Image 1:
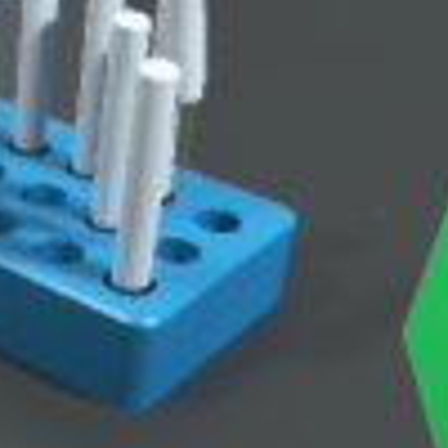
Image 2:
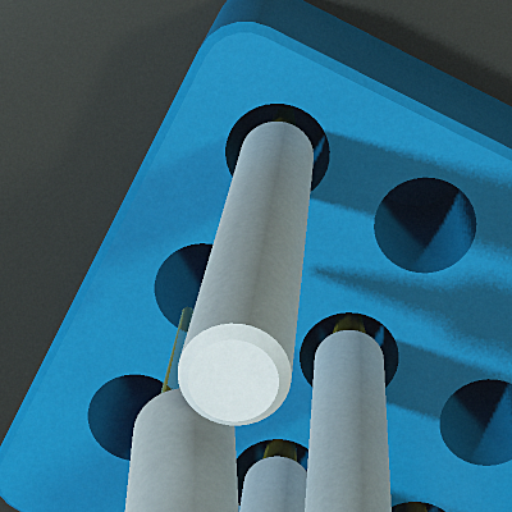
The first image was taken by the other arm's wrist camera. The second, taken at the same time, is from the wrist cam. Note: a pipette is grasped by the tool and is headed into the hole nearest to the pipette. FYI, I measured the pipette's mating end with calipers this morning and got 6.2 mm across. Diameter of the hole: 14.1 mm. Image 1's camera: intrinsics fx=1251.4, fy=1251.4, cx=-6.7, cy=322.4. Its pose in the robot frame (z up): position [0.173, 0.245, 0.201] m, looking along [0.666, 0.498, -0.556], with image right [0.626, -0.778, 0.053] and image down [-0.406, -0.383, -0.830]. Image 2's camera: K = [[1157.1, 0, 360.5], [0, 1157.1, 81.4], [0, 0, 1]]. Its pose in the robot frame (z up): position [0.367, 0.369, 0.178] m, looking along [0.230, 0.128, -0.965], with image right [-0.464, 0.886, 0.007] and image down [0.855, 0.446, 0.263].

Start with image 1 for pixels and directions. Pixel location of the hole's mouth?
x=175, y=250
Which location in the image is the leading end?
x=181, y=190
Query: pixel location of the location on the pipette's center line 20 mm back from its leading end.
x=182, y=118
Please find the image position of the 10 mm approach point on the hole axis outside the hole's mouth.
x=180, y=218
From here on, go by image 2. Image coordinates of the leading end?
x=187, y=311
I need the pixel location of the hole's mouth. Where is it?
x=205, y=290
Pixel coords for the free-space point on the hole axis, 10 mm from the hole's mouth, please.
x=195, y=323
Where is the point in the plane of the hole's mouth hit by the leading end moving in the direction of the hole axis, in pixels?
x=209, y=238
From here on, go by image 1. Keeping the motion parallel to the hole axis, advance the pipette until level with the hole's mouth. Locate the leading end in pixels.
x=170, y=264
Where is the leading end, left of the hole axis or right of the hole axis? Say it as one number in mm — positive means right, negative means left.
-1
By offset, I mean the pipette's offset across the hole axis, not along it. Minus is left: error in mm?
-1 mm
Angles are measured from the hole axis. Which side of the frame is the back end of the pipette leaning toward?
Left
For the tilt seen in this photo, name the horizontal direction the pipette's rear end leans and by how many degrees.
Left, 7°
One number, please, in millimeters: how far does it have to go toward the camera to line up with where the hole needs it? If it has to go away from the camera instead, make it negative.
-8 mm
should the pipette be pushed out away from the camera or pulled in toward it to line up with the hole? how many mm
pushed out away from the camera, 8 mm
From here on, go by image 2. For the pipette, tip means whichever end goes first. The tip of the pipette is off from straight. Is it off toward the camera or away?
away
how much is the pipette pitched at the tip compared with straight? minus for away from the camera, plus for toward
-2°
